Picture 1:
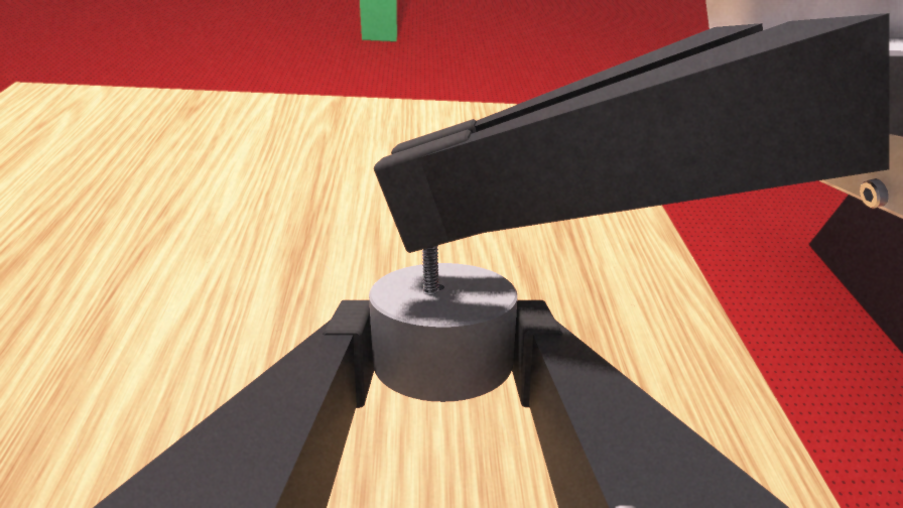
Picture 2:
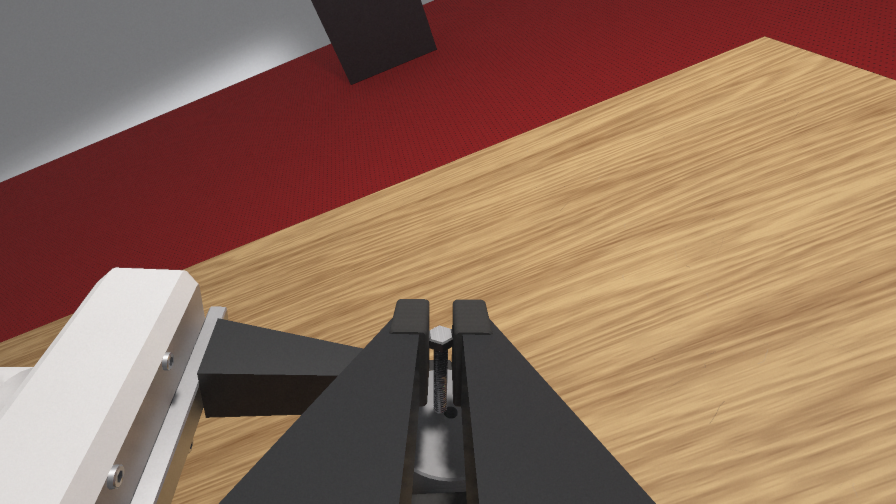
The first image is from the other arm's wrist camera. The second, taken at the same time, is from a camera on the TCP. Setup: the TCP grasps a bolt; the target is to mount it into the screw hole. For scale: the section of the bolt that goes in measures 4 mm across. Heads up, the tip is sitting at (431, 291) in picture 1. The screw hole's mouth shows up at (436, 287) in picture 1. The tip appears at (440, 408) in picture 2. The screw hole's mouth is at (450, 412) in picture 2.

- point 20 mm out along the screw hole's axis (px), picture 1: (436, 211)
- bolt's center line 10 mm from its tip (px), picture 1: (430, 254)
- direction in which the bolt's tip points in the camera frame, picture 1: [0.00, 0.91, 0.41]
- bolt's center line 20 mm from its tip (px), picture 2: (440, 361)
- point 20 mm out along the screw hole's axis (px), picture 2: (456, 365)
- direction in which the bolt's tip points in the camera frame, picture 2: [-0.02, 0.83, 0.56]
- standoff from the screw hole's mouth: 0.3 mm
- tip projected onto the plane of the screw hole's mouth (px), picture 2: (440, 409)
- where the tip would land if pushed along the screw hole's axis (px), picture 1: (431, 292)
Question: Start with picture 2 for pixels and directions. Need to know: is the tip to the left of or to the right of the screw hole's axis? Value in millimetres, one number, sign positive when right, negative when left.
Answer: -3.2
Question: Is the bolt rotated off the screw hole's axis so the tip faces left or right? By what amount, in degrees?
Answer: 4° right
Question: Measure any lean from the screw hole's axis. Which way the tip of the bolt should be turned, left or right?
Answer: It should be turned to the left.
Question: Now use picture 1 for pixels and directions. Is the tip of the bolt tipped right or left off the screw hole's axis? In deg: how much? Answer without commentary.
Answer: 1° right
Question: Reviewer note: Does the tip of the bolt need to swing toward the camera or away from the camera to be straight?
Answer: The tip needs to swing 4° toward the camera.
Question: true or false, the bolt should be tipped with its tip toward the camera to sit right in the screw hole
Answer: true
